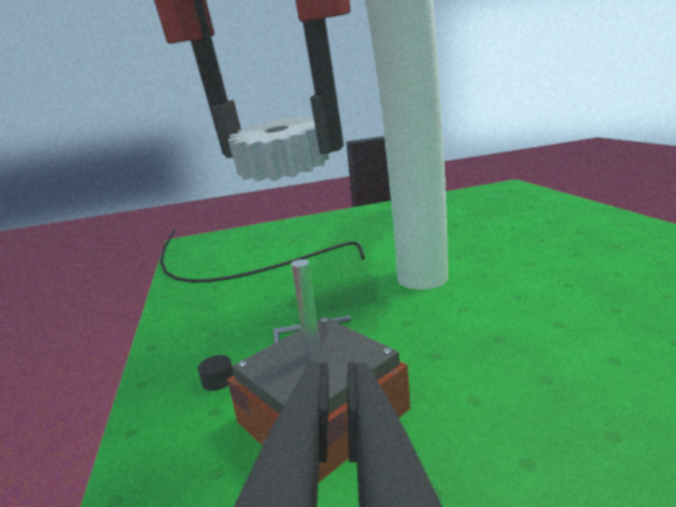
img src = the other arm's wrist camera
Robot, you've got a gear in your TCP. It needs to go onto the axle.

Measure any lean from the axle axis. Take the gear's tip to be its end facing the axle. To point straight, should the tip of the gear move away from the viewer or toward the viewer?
toward
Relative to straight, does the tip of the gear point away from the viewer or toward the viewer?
away
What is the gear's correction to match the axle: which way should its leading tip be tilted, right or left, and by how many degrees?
Left, 4 degrees
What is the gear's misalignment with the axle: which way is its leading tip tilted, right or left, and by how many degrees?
Right, 4 degrees
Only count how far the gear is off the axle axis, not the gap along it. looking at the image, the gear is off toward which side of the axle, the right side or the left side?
the left side
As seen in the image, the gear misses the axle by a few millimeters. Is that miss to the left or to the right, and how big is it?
To the left, 1.0 mm
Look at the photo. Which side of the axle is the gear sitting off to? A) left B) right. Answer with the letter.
A
